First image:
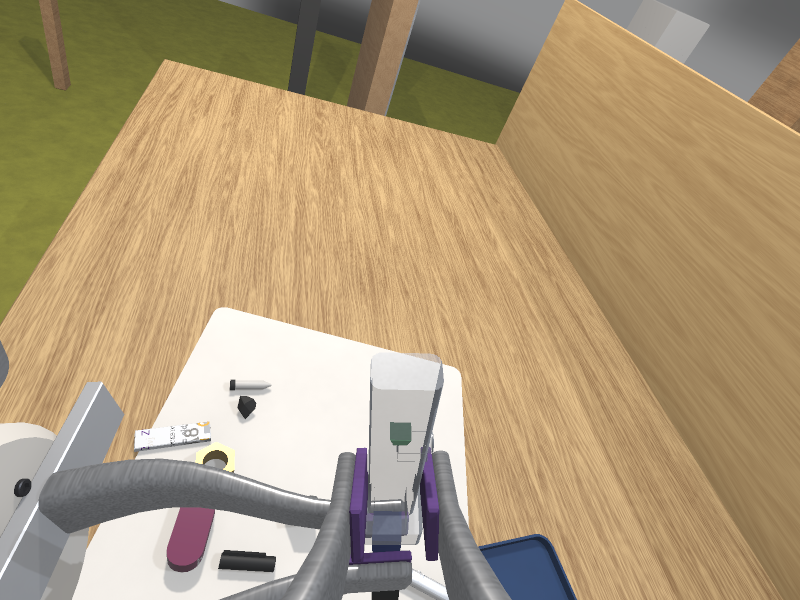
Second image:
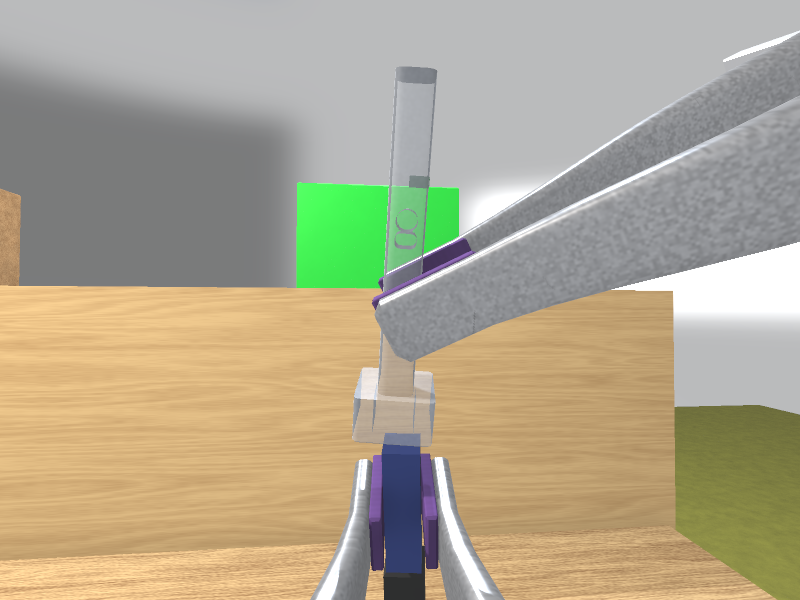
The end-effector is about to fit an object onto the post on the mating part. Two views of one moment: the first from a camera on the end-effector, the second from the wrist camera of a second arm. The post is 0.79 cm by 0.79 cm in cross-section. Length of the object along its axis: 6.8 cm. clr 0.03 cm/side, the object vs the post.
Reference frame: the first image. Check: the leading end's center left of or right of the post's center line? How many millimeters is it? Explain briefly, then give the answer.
Leading end at (389, 513), post at (387, 525)
Gap along the axis ≈ 4.0 mm
Pushed straight on, it lands at (389, 519)
Its miss has a component of 1.8 px right
Scale that way ≈ 3.63 px/mm
Offset = 1.8 / 3.63 = 0.5 mm
So: Right, 0.5 mm

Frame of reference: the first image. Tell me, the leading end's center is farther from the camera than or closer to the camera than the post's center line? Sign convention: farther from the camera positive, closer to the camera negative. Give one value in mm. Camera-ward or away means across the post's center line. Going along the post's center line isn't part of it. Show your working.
The first image: leading end at (389, 513), post at (387, 525)
The second image: leading end at (393, 425), post at (401, 443)
Let g be the gap along the axis, d the offset away from the first image's camera, and s the offset to the right in the first image
s ≈ 0.5 mm
In the first image it looks 3.0 mm out along the axis: 0.36 g + 0.93 d = 3.0
In the second image it looks 3.7 mm out along the axis: 0.84 g + 0.04 d + 0.54 s = 3.7
Solving: g = 4.0 mm, d = 1.7 mm
So: +1.7

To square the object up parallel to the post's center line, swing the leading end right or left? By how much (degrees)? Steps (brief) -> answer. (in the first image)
Leading end at (389, 513)
50 mm back along its center line: (400, 425)
If it were straight, that would be at (392, 405)
The difference has a component of 7.8 px right
At about 5.15 px/mm, that's 7.8 / 5.15 = 1.5 mm
Its rear end leans asin(1.5 / 50) = 2° that way, so its leading end points left
So: Right, 2 degrees

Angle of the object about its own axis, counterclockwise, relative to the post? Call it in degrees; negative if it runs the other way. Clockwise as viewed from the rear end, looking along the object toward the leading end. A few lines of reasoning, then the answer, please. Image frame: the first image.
Across its leading end, its midline runs from (360, 513) to (418, 513)
Matched to the post, that would run from (360, 512) to (418, 514)
So it's rolled about 2° counterclockwise
So: +2

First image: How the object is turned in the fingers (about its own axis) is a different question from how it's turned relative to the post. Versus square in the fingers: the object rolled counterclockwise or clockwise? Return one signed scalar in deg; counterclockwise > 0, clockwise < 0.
0

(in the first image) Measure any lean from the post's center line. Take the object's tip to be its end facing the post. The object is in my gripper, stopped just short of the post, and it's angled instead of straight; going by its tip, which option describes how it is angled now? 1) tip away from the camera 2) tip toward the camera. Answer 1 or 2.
1

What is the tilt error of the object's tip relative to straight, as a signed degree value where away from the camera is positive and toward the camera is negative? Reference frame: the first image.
+5°

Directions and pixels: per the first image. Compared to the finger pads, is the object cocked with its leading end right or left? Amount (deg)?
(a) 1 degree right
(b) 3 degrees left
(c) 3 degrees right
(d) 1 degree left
b
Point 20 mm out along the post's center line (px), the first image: (387, 492)
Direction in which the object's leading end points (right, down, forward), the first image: [-0.06, 0.68, 0.73]
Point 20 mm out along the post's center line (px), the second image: (399, 355)
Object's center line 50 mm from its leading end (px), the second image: (409, 182)
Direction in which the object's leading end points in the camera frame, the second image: [-0.06, 0.97, 0.23]
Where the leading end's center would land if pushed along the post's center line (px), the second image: (393, 441)
